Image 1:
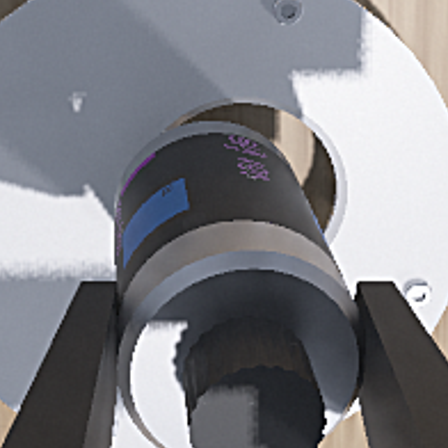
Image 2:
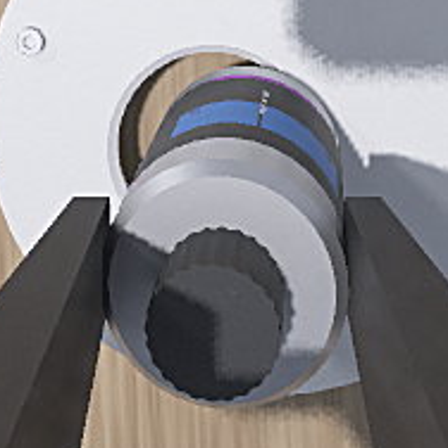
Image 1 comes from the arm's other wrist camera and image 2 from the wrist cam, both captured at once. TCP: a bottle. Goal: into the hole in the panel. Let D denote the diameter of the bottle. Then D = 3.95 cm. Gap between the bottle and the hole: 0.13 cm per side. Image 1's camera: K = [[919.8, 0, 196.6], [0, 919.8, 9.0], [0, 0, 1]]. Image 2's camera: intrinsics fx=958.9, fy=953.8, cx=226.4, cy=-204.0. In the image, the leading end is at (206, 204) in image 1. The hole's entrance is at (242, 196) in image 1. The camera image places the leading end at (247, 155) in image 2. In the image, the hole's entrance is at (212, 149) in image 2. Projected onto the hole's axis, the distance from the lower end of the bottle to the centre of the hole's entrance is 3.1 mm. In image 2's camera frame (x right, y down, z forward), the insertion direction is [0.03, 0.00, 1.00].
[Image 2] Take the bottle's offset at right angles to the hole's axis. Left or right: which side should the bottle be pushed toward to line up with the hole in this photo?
left
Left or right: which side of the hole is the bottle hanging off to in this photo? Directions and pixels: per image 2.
right
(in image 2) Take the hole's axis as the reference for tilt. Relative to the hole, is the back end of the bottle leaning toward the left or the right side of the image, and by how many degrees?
Toward the left side, 4 degrees
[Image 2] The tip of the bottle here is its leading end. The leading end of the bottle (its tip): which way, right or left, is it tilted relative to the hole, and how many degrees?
Right, 4°
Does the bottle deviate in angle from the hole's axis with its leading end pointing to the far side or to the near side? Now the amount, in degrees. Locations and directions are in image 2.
0 degrees
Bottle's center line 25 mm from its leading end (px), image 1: (220, 264)
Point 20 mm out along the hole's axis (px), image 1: (250, 242)
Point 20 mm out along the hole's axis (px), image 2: (207, 186)
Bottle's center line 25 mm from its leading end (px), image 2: (238, 203)
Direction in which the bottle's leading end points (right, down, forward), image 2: [0.09, 0.01, 1.00]
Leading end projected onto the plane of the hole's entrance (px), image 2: (248, 149)
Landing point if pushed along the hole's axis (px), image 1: (206, 197)
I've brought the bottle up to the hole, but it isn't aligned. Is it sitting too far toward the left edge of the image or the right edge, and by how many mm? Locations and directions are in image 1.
The left edge, 7.8 mm
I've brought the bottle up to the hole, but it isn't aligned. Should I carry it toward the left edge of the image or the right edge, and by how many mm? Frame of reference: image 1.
The right edge, 7.8 mm
